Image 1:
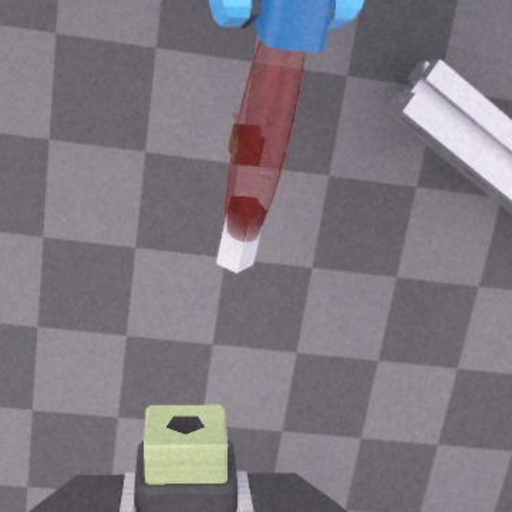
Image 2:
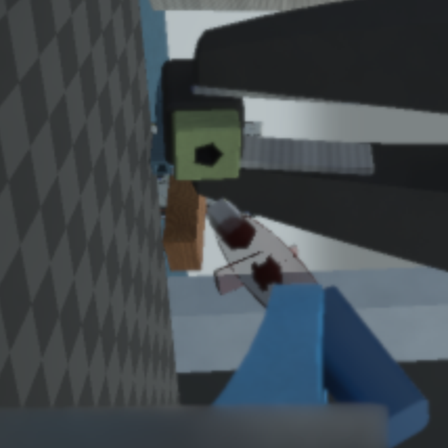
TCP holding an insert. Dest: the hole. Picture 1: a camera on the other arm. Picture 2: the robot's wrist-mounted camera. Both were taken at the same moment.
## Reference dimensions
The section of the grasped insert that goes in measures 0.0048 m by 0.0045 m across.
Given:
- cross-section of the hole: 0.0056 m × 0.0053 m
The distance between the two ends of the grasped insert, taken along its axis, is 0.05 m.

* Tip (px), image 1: (233, 261)
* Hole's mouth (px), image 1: (185, 424)
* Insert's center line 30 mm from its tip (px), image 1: (289, 18)
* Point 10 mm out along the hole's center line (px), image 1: (184, 360)
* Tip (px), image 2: (219, 211)
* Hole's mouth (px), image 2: (207, 155)
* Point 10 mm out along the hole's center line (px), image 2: (211, 188)
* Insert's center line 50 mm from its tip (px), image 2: (403, 423)
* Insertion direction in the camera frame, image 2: [-0.25, -0.54, 0.80]
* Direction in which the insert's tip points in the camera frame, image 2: [-0.55, -0.38, 0.74]
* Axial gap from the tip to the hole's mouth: 24 mm
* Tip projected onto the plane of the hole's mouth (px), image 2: (208, 126)
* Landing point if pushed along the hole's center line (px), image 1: (230, 423)

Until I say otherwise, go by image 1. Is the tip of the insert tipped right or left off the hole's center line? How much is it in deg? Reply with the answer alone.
Left, 9 degrees

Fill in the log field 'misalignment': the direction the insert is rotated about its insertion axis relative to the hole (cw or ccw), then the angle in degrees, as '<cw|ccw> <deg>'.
ccw 8

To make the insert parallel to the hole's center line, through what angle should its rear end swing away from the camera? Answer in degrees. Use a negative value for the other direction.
18

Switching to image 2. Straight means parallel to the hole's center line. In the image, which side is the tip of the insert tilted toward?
Left

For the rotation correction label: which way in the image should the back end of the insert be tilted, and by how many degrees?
Left, 19°
